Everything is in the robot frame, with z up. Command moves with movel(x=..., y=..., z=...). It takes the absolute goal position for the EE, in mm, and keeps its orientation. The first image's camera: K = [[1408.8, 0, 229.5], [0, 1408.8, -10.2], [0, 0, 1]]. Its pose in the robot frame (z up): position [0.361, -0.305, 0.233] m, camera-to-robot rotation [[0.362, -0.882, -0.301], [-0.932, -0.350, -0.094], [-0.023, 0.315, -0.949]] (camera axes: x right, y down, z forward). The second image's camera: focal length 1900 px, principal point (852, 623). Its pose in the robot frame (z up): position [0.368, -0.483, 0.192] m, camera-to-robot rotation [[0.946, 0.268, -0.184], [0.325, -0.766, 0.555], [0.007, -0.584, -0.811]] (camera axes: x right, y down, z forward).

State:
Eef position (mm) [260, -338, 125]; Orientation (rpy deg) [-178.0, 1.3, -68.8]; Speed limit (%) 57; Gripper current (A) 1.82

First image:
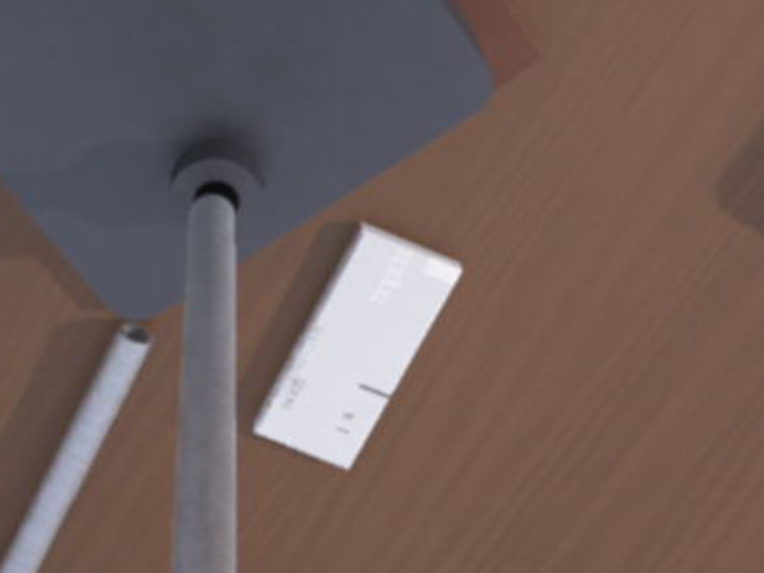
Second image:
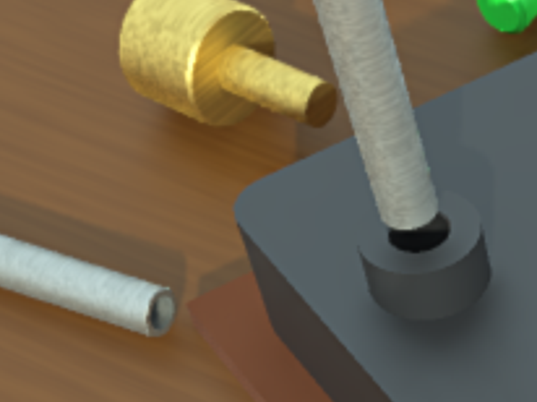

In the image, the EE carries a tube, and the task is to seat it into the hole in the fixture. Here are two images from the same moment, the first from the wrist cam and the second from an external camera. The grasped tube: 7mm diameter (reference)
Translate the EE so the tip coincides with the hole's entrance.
movel(x=261, y=-338, z=122)
